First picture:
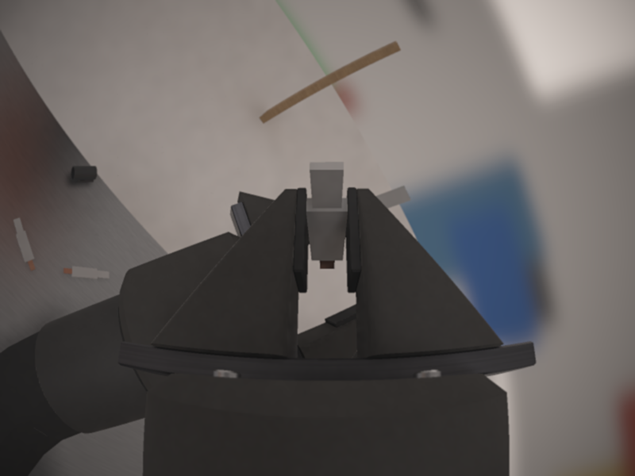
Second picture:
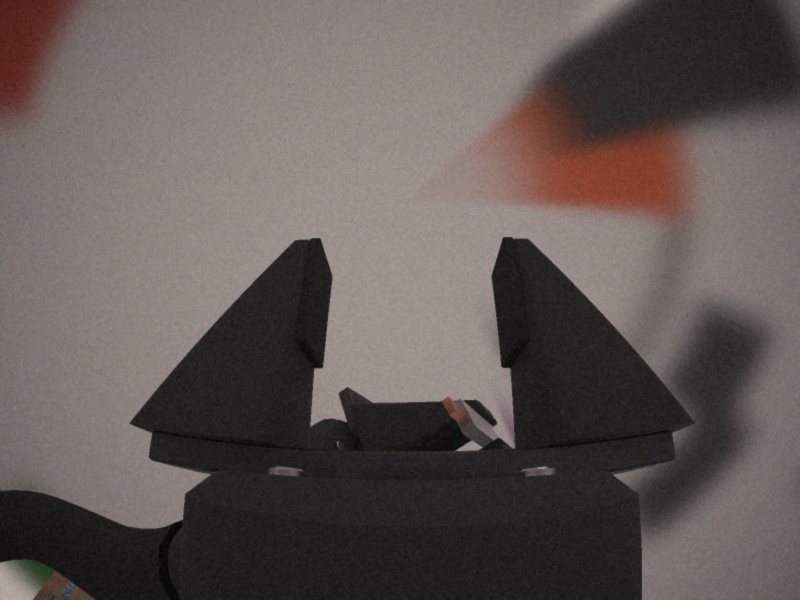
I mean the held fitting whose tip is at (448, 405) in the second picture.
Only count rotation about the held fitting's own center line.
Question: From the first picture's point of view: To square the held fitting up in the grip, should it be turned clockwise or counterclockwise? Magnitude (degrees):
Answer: 0°
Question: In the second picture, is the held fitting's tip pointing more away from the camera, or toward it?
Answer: Toward
